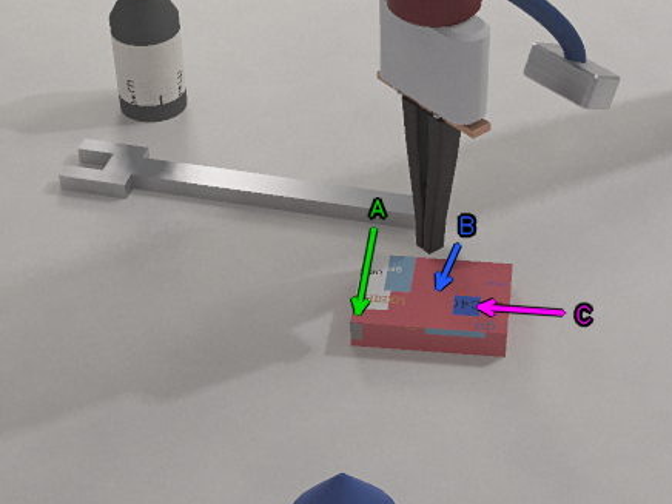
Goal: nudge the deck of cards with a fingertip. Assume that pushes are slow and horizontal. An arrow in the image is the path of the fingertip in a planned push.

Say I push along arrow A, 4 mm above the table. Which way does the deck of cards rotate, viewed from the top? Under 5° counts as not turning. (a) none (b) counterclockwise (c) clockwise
b
